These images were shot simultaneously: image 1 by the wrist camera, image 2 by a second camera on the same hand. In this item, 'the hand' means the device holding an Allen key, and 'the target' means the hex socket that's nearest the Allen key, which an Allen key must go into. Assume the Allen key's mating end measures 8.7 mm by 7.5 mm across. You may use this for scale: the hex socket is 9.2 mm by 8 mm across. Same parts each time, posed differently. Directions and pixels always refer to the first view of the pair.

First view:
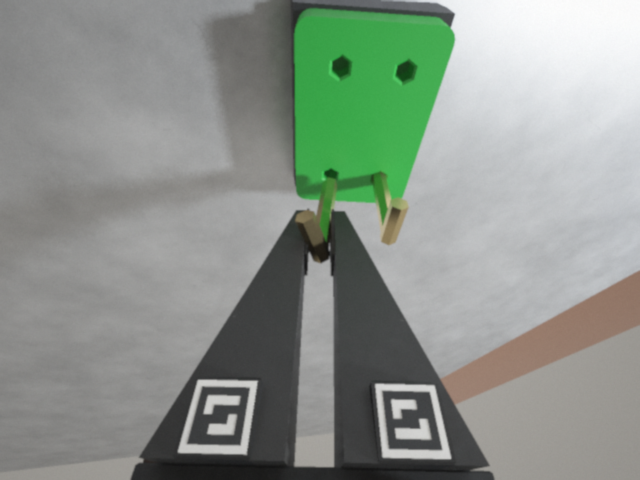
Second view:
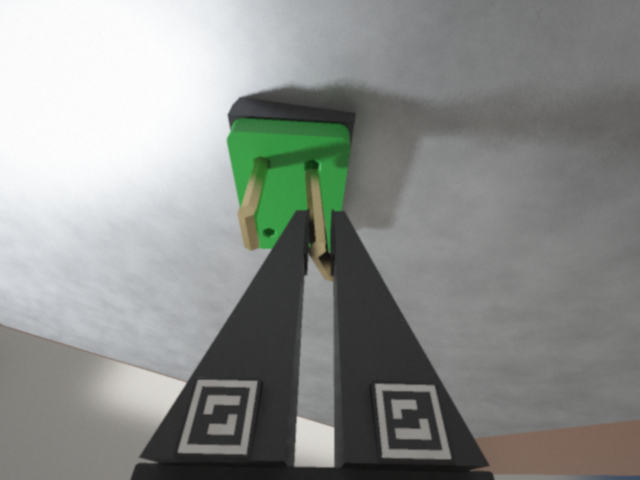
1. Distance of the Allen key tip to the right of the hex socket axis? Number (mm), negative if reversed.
-0.1
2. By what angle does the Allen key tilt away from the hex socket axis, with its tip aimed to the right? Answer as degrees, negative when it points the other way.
5
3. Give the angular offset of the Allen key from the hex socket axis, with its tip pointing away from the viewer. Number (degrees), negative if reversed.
5
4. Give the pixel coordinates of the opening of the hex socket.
(330, 176)

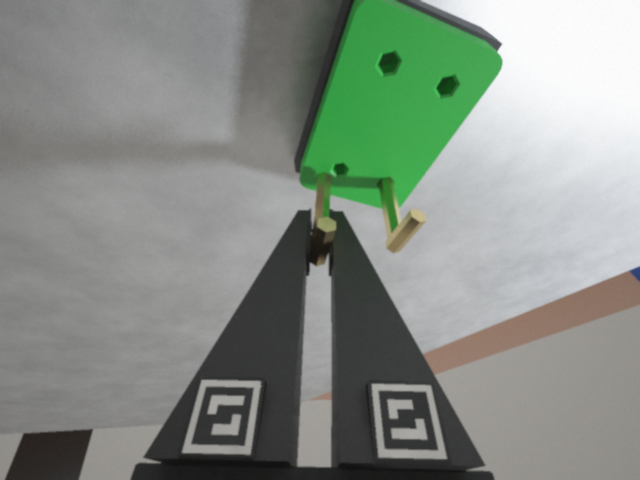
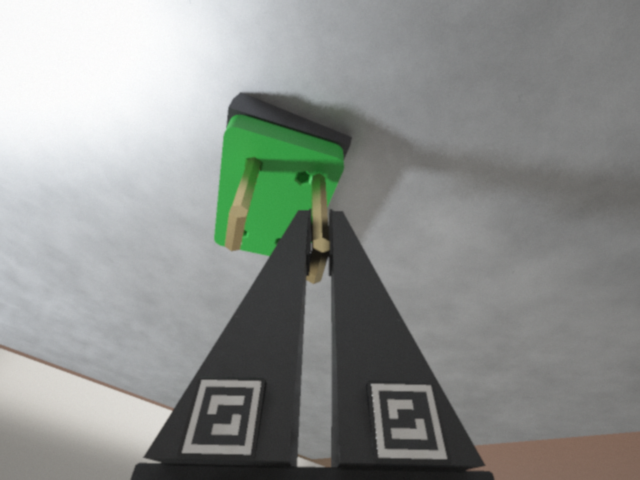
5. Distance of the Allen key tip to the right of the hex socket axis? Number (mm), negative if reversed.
-9.0
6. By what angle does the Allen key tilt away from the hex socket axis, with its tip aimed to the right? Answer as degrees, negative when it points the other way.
2
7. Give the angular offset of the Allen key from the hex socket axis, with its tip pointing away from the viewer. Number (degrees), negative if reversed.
0
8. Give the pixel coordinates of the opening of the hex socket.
(339, 170)

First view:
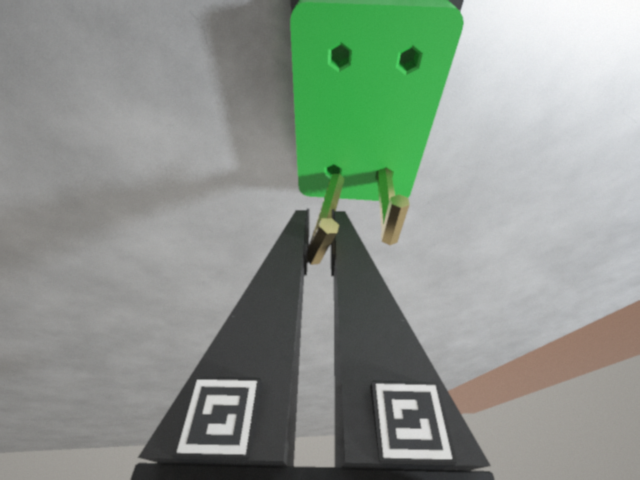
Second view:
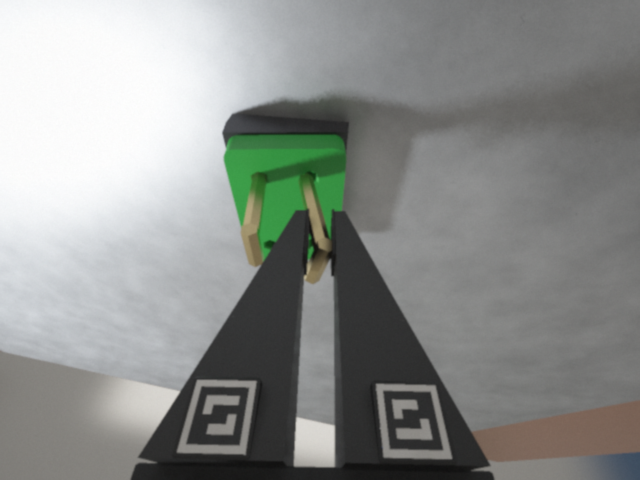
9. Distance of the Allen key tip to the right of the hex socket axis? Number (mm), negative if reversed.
2.7
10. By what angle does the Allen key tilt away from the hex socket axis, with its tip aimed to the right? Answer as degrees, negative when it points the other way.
8
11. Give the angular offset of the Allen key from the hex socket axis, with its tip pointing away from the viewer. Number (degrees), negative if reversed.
-1
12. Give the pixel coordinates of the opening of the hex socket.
(333, 172)

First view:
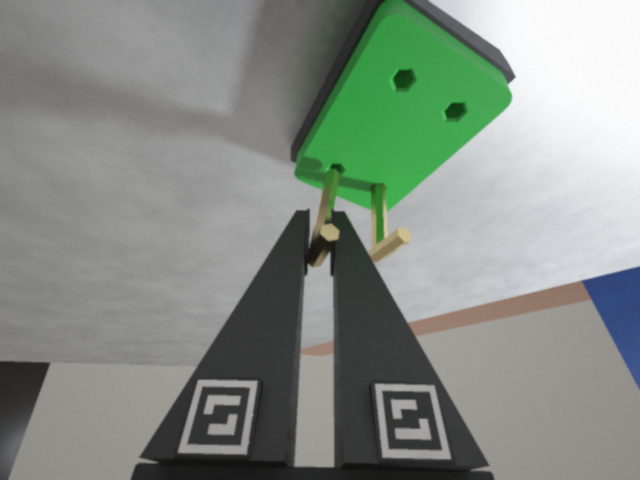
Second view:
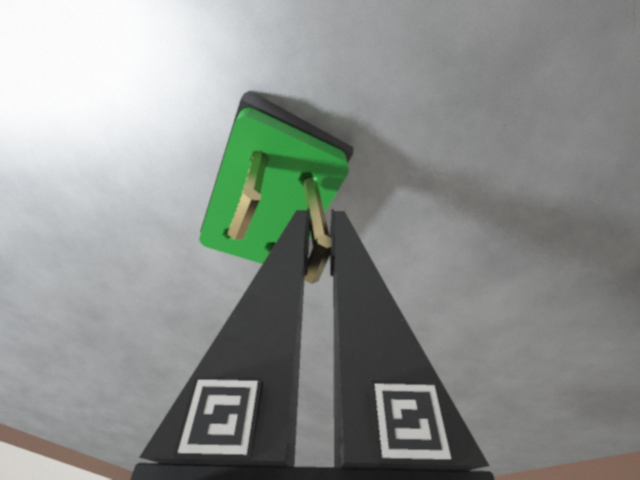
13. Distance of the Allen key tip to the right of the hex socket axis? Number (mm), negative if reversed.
-1.7
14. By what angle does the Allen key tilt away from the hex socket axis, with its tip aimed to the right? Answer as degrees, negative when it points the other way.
4
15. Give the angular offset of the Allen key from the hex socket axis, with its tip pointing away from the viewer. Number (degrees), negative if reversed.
2
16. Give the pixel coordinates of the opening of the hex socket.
(335, 169)

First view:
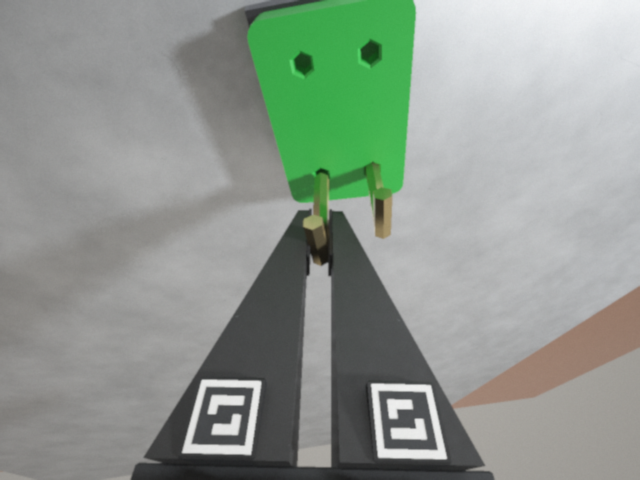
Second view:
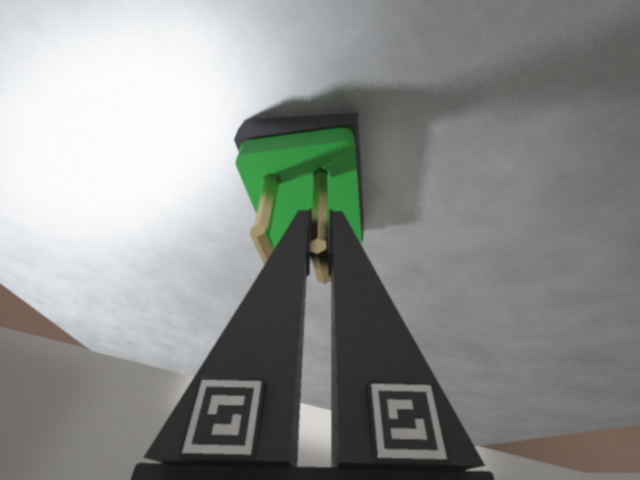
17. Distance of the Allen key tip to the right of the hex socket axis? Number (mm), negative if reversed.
0.1
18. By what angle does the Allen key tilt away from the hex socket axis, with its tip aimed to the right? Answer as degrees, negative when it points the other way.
0
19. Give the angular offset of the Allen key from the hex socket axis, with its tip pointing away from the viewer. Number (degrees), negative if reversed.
0
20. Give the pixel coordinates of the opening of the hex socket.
(321, 175)
